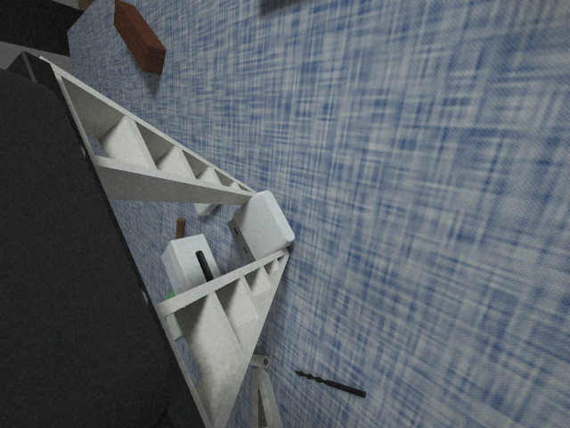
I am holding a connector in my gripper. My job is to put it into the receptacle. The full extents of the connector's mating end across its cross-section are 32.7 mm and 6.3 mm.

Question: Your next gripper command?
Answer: Tilt the connector's tail end 7° left, pivoting on its leading end. Roll it 6° clockwise, as seen from its tail end. Move the connector 3.6 mm left and 4.3 mm up in the image. Then push it straight in.

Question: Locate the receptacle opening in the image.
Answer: (205, 268)

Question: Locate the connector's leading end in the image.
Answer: (239, 242)

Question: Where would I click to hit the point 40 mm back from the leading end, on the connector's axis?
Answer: (276, 216)

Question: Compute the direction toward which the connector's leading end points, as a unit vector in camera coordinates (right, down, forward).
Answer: [-0.66, 0.46, 0.60]

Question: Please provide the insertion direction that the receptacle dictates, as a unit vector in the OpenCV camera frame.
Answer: [-0.56, 0.52, 0.65]

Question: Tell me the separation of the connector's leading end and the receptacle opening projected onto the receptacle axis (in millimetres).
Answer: 59.6 mm

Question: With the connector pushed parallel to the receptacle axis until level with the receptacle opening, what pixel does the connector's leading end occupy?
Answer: (208, 273)
